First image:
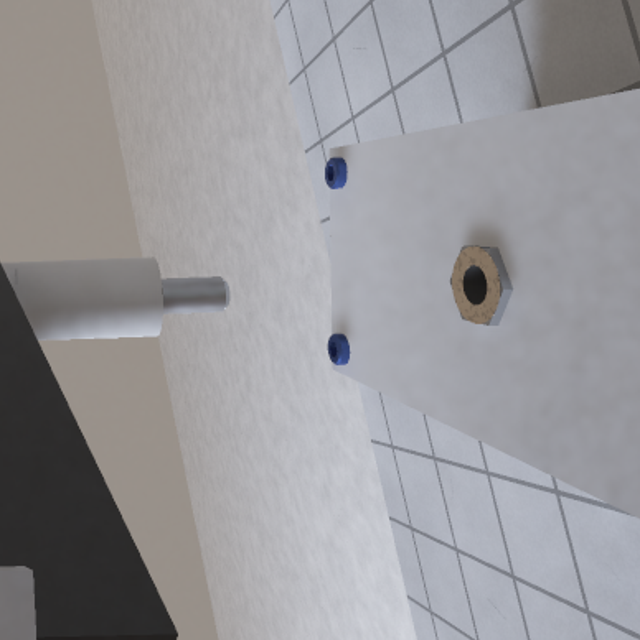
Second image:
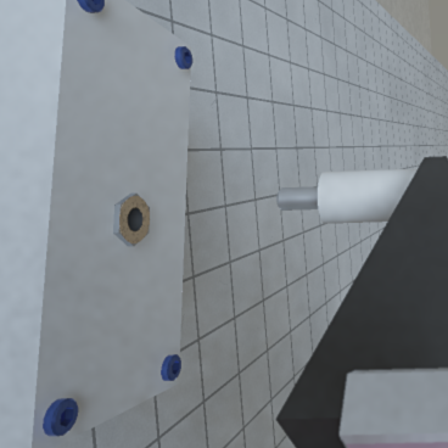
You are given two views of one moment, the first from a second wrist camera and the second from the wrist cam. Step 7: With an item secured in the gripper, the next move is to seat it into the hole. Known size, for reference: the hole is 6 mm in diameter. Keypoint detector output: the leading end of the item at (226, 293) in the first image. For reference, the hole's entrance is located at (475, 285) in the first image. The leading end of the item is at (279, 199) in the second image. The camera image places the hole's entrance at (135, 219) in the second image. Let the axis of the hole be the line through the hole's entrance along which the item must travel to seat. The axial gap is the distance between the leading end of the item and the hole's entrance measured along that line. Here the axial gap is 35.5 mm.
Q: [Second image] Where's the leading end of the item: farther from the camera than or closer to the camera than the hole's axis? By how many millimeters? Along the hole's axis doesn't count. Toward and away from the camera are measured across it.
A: 0 mm

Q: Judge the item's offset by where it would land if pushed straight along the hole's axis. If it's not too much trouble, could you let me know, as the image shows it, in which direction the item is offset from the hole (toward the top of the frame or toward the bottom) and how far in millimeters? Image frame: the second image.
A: Toward the top of the frame, 4 mm

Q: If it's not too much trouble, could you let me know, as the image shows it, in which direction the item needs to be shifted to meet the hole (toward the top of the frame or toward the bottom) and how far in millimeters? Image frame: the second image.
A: Toward the bottom of the frame, 4 mm

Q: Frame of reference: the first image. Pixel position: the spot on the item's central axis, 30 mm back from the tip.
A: (32, 300)

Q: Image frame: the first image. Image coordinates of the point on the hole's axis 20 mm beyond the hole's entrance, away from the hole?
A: (337, 290)

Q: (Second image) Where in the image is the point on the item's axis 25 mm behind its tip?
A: (382, 195)

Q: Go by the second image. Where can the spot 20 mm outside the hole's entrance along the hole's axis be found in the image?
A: (216, 216)

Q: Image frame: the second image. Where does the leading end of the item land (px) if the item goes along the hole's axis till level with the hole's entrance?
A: (135, 205)

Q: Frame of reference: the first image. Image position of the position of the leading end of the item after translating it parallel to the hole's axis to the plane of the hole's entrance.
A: (460, 284)
